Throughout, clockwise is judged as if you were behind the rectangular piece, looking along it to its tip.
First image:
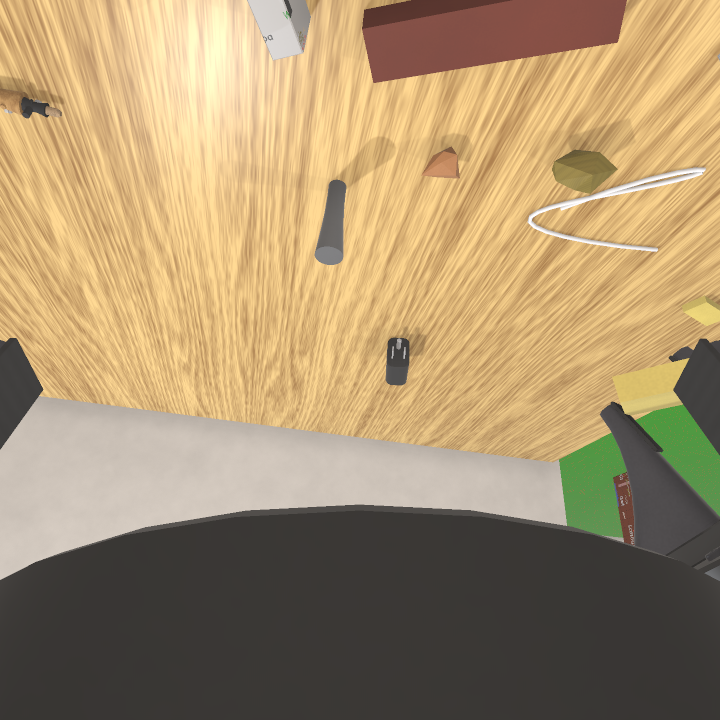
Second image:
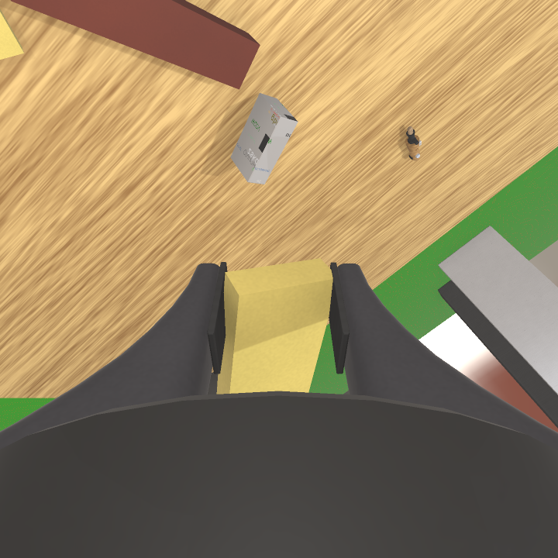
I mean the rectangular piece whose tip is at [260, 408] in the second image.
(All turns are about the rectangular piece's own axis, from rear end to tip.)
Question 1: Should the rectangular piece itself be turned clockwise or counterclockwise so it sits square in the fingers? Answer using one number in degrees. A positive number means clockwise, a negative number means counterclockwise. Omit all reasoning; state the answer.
25
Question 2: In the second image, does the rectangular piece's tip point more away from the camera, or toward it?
Away
